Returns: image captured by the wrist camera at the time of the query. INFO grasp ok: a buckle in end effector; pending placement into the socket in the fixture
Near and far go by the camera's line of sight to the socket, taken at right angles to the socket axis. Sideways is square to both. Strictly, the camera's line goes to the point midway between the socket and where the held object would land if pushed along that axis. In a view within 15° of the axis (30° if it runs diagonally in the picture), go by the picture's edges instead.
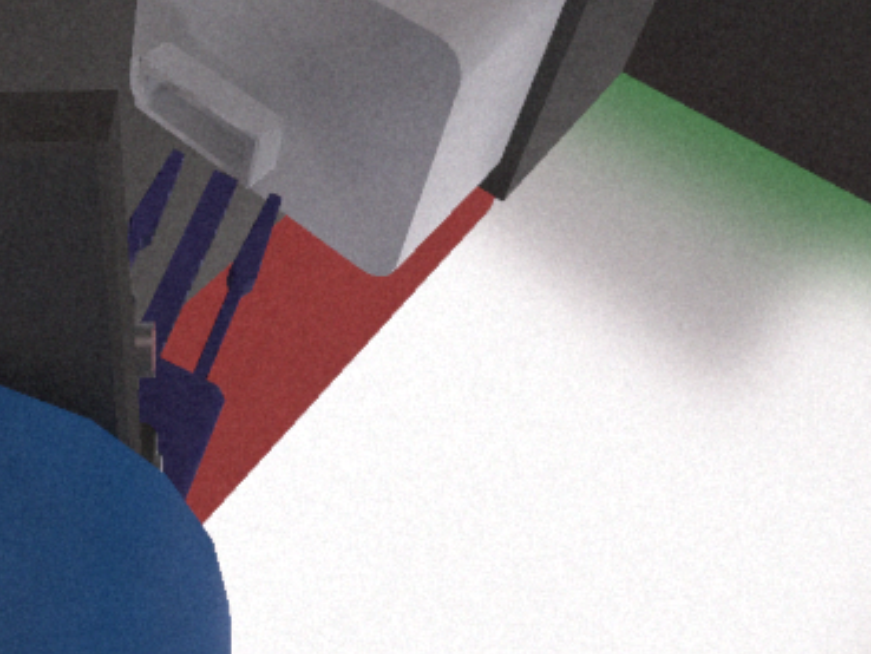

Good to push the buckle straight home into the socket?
Not yet. Swing the buckle's back end 23.2 degrees up in the image, pivoting on its tip. Roll it 8.7 degrees counterclockwise, as seen from its back end. Move the buckle 9.2 mm up in the image and 2.9 mm farther from the camera. Then slide it straight in.

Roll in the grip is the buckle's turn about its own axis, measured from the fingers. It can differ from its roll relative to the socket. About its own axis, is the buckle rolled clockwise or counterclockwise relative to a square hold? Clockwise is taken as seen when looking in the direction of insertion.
Clockwise

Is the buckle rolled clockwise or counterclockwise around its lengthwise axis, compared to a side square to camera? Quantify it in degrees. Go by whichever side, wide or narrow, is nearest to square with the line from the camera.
3.9 degrees counterclockwise

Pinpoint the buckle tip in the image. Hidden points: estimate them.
(224, 181)

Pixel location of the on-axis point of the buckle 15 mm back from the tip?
(180, 275)

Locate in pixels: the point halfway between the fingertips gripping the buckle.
(86, 406)

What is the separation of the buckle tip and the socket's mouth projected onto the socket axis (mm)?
3.4

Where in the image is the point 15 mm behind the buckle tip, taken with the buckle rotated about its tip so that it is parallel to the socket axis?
(148, 240)

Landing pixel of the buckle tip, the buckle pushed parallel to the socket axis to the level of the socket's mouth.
(240, 169)
